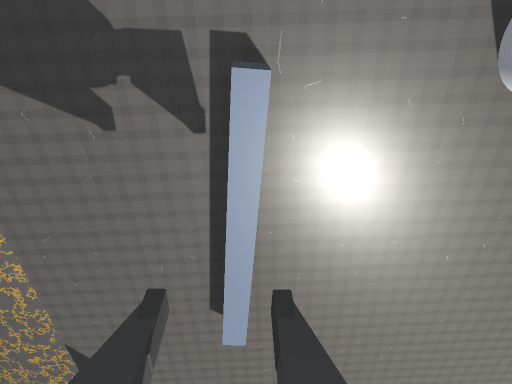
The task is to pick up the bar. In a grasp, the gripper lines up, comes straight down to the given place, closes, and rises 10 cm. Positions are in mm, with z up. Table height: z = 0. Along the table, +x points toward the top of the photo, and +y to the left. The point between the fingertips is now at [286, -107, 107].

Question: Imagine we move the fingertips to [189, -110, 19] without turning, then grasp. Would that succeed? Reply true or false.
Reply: true
